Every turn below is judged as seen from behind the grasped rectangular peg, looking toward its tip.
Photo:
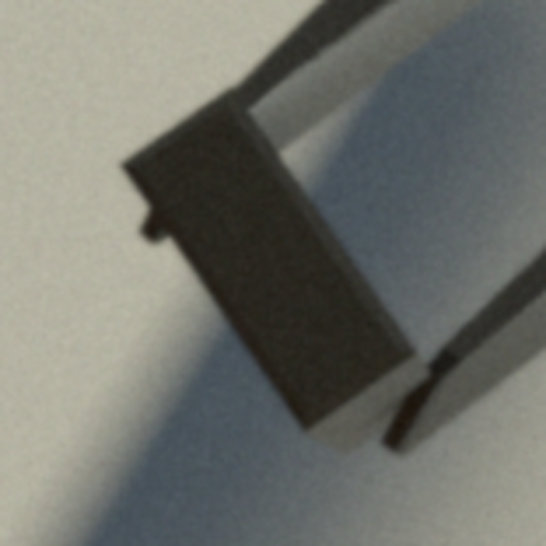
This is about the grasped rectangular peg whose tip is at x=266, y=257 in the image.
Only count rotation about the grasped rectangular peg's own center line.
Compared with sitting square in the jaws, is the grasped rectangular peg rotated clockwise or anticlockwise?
Anticlockwise

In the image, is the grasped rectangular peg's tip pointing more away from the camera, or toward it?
Toward

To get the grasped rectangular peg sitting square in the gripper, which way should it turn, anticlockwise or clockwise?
Clockwise
